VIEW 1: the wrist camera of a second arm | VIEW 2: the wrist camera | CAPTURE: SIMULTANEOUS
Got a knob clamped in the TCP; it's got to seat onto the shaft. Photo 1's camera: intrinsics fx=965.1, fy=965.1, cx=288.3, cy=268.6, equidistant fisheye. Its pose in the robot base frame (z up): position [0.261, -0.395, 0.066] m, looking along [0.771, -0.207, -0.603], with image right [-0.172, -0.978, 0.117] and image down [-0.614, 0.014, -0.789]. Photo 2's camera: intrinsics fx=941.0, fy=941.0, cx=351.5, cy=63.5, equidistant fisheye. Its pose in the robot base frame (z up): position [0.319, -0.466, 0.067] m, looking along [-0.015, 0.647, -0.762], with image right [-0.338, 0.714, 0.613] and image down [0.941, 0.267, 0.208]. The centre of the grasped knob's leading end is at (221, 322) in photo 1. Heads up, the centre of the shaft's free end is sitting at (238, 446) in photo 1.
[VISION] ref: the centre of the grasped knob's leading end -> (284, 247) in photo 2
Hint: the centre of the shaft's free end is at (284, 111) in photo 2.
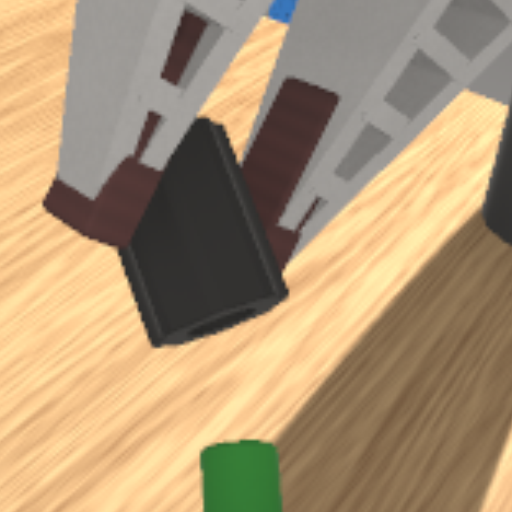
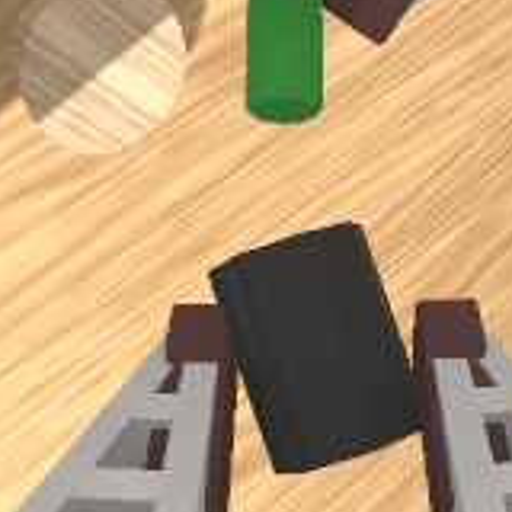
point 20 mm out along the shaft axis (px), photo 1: (226, 259)
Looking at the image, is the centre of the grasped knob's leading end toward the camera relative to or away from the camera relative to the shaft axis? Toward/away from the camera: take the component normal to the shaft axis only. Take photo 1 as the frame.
away
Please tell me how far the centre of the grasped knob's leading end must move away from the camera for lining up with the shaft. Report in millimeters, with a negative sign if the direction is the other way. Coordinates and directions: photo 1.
-0.9
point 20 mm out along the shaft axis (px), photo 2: (285, 314)
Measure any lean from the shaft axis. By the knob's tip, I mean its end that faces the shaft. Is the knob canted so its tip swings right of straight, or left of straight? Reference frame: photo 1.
Right
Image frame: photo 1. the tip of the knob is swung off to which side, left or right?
right
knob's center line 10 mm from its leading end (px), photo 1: (188, 235)
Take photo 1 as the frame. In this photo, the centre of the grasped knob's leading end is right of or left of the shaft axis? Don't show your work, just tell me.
left
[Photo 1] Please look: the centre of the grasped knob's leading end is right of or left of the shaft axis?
left
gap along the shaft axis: 13.3 mm
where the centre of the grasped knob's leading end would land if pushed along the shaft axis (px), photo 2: (283, 116)
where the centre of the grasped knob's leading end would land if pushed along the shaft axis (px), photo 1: (229, 448)
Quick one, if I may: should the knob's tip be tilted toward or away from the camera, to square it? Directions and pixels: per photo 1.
Toward
